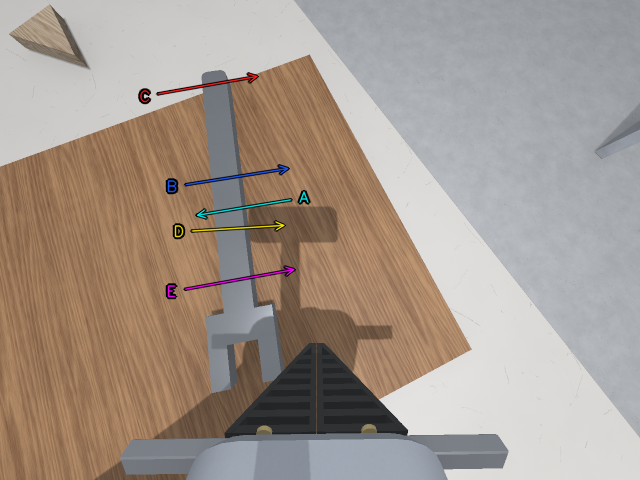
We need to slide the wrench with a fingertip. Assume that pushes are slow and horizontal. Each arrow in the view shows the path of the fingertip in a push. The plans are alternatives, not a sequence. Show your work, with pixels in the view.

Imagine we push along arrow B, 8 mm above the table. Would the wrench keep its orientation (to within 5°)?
Center of mass: (232, 223)
Path: (185, 184) to (287, 168)
Looking along the push, its line passes 41 mm left of the center of mass.
Pushing on the left turns it clockwise.
Answer: No

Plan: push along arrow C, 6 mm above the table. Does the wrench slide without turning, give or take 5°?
Center of mass: (232, 223)
Path: (157, 93) to (256, 76)
Looking along the push, its line passes 142 mm left of the center of mass.
Pushing on the left turns it clockwise.
Answer: No.
